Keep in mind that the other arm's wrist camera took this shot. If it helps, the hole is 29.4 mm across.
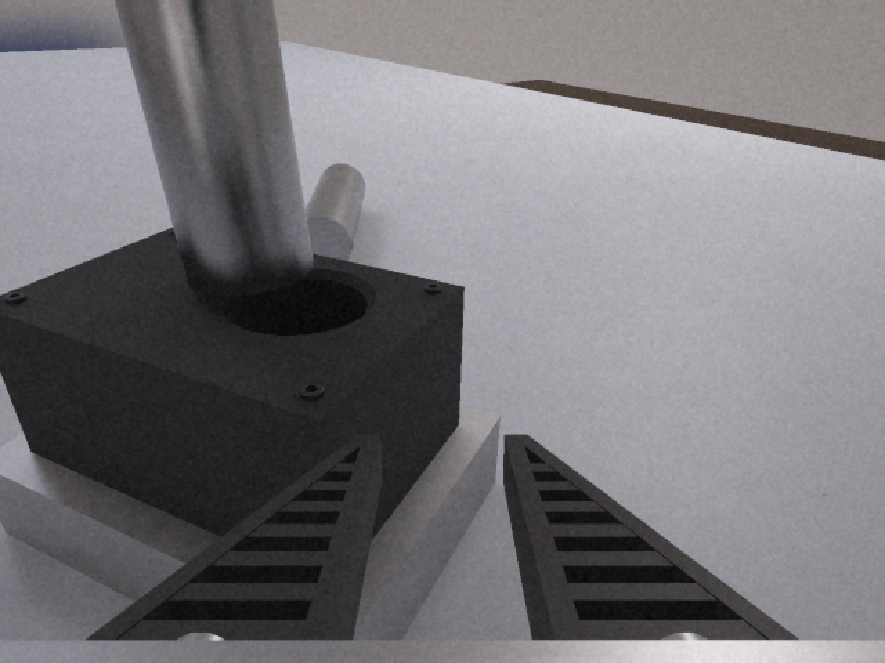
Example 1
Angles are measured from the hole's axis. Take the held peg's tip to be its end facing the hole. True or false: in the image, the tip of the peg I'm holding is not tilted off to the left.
True
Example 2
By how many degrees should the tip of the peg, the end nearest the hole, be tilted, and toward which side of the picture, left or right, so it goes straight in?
3° to the left
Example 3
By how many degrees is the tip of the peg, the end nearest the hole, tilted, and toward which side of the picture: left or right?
3° to the right
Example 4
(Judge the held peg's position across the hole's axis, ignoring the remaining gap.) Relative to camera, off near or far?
Far
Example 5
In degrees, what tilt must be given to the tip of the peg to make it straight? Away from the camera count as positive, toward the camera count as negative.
+2°
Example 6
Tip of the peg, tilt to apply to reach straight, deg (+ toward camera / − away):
-2°
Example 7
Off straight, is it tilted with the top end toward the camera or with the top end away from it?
Top away
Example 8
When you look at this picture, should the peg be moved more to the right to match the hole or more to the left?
right
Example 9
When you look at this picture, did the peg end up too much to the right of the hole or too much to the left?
left
